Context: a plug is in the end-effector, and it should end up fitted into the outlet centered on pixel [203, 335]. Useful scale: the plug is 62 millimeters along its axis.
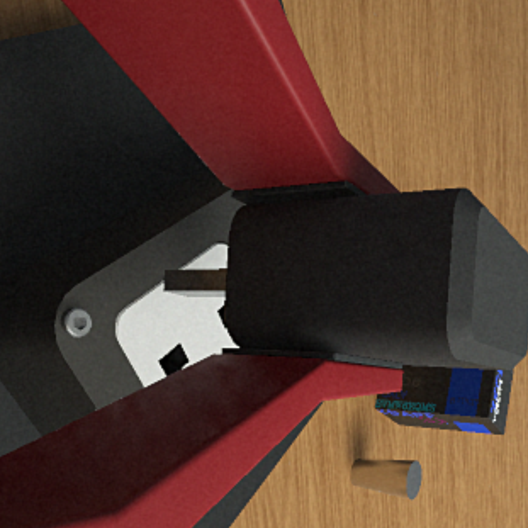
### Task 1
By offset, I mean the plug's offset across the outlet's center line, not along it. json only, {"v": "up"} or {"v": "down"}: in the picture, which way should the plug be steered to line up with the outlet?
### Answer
{"v": "down"}
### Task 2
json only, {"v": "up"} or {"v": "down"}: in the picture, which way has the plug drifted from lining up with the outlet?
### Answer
{"v": "up"}
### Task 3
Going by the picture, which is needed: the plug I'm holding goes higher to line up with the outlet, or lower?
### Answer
lower
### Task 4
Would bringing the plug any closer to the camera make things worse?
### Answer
Yes
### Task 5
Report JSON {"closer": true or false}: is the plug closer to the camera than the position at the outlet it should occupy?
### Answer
{"closer": true}
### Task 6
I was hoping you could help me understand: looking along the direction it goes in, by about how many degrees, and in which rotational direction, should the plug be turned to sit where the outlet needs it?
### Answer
38° counterclockwise
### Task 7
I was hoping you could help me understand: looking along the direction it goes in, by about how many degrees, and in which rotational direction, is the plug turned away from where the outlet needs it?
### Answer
38° clockwise
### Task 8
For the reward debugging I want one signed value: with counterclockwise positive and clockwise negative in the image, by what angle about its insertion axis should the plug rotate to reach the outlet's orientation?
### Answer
38°
